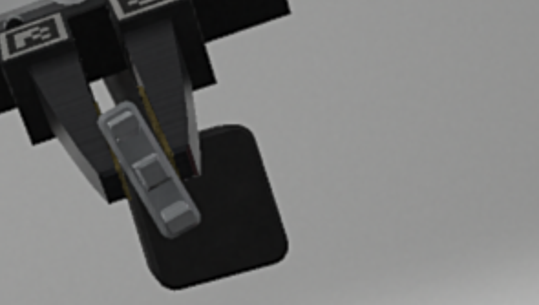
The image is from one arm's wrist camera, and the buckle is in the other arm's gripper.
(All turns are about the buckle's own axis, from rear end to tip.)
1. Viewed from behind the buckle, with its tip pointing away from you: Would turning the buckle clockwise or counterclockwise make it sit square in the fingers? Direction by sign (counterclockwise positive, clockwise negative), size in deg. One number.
11
